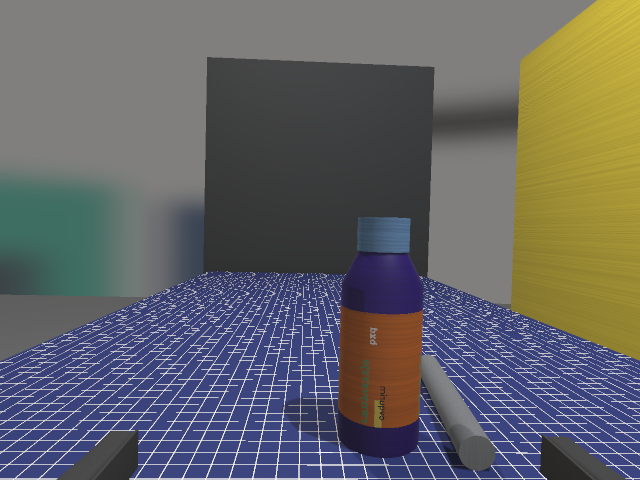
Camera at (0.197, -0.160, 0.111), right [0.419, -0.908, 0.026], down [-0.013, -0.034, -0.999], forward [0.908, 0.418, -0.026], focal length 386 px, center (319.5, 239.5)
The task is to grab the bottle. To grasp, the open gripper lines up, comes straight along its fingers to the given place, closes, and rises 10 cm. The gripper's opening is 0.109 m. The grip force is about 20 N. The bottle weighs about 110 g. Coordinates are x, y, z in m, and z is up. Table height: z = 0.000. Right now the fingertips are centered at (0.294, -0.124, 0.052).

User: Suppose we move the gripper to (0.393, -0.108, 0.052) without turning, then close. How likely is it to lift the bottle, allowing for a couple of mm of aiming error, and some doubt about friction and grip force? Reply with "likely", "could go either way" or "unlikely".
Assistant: could go either way

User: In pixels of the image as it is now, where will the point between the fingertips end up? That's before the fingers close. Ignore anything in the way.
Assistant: (383, 345)

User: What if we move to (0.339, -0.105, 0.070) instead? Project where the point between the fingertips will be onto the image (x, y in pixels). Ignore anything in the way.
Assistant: (340, 335)

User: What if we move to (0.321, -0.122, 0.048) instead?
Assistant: (367, 419)

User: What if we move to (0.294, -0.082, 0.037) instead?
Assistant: (217, 463)

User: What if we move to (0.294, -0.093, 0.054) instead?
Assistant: (247, 415)
